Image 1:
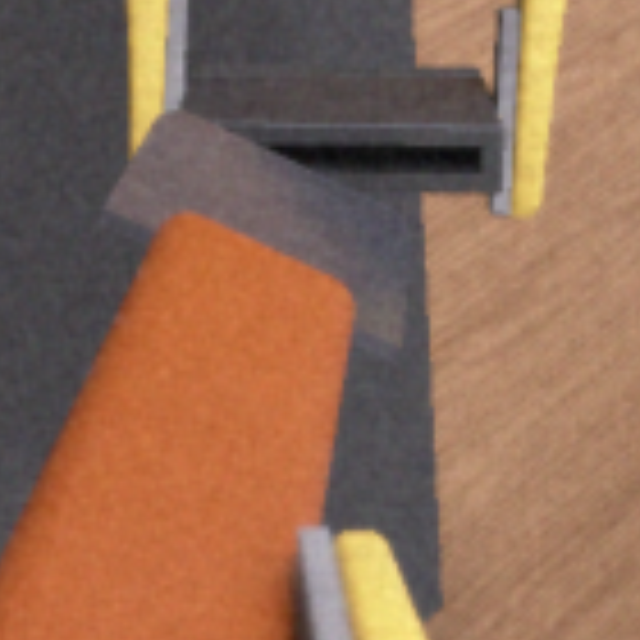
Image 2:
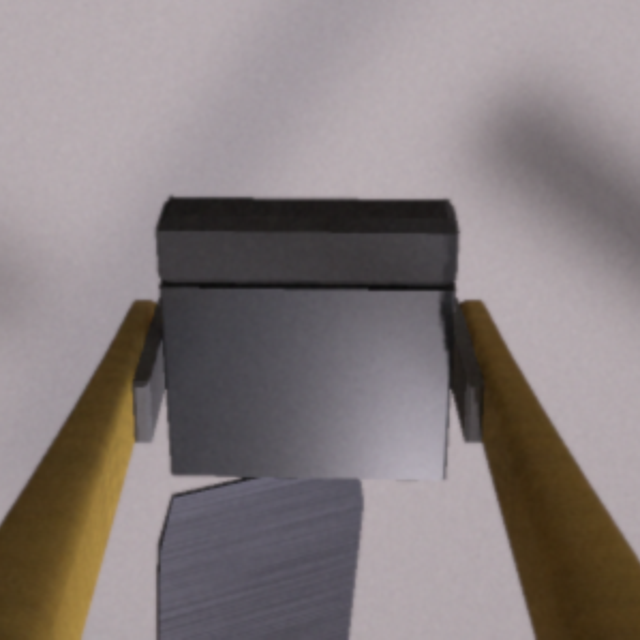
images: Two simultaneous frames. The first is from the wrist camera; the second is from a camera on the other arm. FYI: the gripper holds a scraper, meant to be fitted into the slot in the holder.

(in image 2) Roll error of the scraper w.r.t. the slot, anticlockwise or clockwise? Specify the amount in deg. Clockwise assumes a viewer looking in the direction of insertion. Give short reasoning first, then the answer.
Across its tip, its midline runs from (174, 495) to (353, 453)
Matched to the slot, that would run from (172, 467) to (362, 480)
So it's rolled about 24° clockwise
Final answer: Clockwise, 24 deg

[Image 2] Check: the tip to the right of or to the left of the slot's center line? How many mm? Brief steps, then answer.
Tip at (267, 473), slot at (308, 460)
Gap along the axis ≈ 2.2 mm
Pushed straight in, it lands at (266, 460)
Its miss has a component of 41.9 px to the left
Scale that way ≈ 8.05 px/mm
Offset = 41.9 / 8.05 = 5.2 mm
Final answer: Left, 5.2 mm

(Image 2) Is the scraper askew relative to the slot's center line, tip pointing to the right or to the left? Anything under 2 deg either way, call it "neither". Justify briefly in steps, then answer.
Tip at (267, 473)
20 mm back along its center line: (259, 591)
If it were straight, that would be at (269, 595)
The difference has a component of 10.2 px to the left
At about 7.57 px/mm, that's 10.2 / 7.57 = 1.3 mm
Its tail end leans asin(1.3 / 20) = 4° that way, so its tip points to the right
Final answer: Right
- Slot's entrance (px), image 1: (338, 158)
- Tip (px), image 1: (287, 162)
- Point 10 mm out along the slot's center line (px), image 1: (340, 180)
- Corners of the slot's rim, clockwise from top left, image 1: (195, 142), (483, 146), (482, 174), (195, 170)
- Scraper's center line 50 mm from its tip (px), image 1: (240, 310)
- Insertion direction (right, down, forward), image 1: [0.09, -0.22, 0.97]
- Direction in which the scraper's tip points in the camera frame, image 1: [0.16, -0.25, 0.96]
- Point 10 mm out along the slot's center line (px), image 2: (309, 524)
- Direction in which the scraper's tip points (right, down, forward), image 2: [0.06, -0.91, -0.41]
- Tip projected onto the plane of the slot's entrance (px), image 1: (287, 158)
